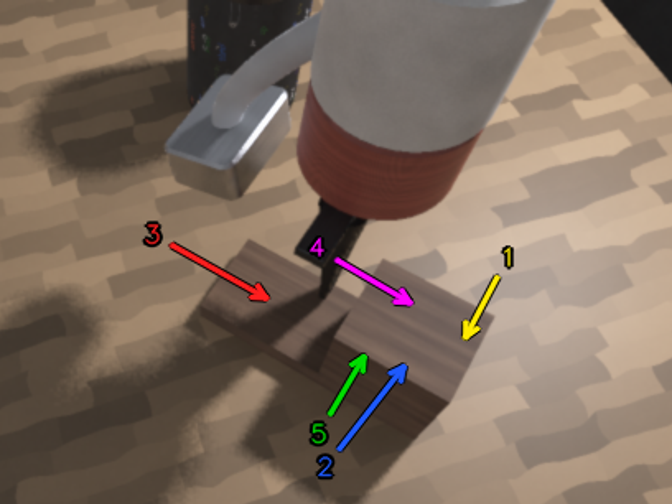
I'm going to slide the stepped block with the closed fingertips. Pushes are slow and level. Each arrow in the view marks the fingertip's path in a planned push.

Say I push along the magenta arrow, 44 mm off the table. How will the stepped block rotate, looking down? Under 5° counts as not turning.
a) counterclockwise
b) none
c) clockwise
c
